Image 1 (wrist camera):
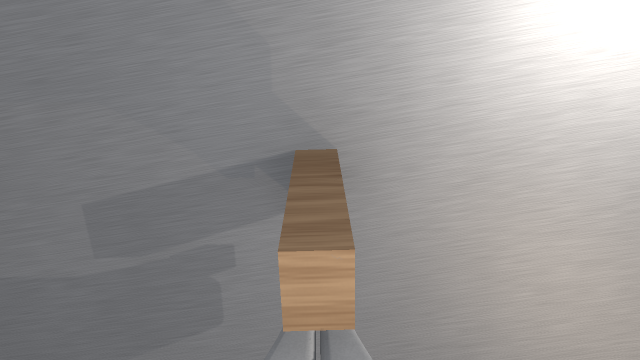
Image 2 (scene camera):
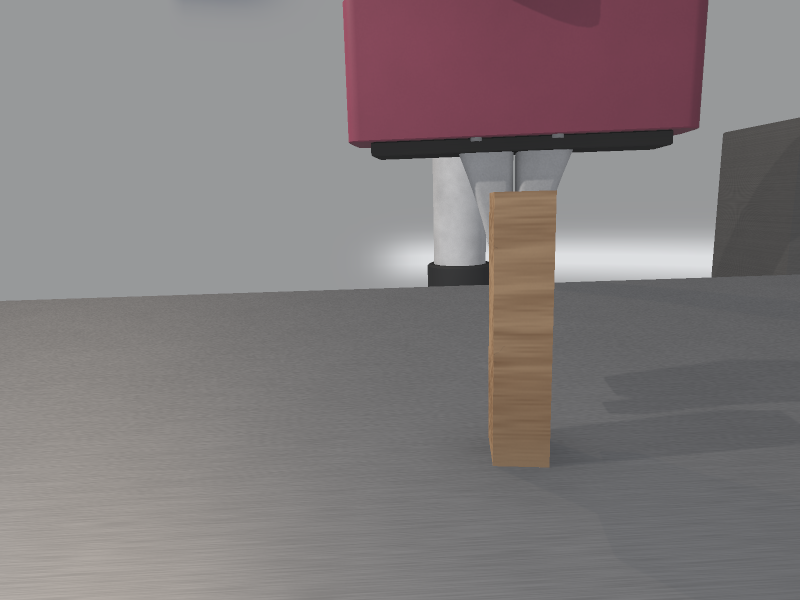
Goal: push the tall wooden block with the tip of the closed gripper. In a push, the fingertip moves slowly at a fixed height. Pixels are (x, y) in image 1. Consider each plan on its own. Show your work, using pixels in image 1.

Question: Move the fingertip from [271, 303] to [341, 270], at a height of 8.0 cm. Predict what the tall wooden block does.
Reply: Center of mass: [317, 215]
The push is 8.0 cm up, and the edge of the base is 1.7 cm past the center of mass.
Tipping takes table friction over about 0.2, and most tables have more.
Answer: It starts to tip over.

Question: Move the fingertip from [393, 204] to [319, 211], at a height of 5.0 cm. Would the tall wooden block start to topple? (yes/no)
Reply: Center of mass: [317, 215]
The push is 5.0 cm up, and the edge of the base is 1.1 cm past the center of mass.
Tipping takes table friction over about 0.2, and most tables have more.
Answer: yes
